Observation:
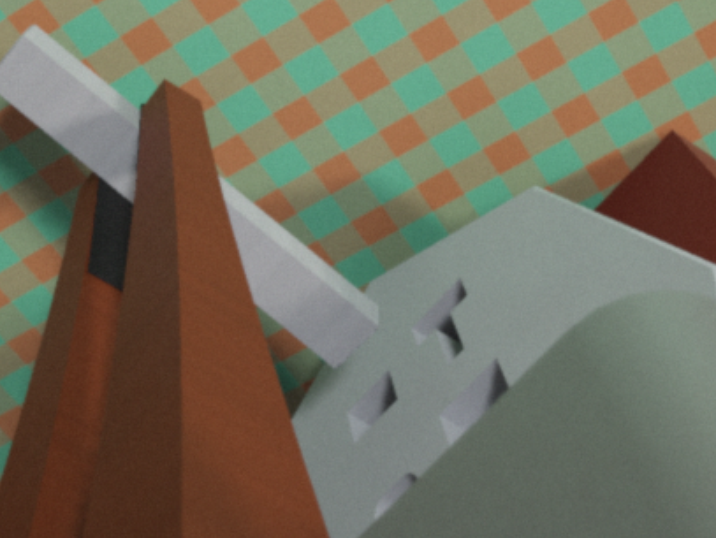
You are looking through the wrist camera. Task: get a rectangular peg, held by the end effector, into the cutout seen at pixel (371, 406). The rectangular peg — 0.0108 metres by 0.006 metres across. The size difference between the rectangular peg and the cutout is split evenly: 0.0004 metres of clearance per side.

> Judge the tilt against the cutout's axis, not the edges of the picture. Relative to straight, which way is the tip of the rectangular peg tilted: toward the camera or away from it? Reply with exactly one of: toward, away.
toward
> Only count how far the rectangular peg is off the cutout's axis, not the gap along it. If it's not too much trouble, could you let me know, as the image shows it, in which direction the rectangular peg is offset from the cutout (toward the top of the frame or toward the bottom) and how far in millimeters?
Toward the top of the frame, 8.5 mm
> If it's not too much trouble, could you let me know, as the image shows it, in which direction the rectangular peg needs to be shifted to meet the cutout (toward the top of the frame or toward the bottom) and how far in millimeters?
Toward the bottom of the frame, 8.5 mm
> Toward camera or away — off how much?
5.8 mm toward the camera.
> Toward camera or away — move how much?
5.8 mm away from the camera.
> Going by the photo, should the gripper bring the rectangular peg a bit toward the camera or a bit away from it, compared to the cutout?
A bit away from the camera, 5.8 mm.
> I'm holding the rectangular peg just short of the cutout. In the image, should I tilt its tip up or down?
Up
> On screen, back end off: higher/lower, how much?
Higher, 10°
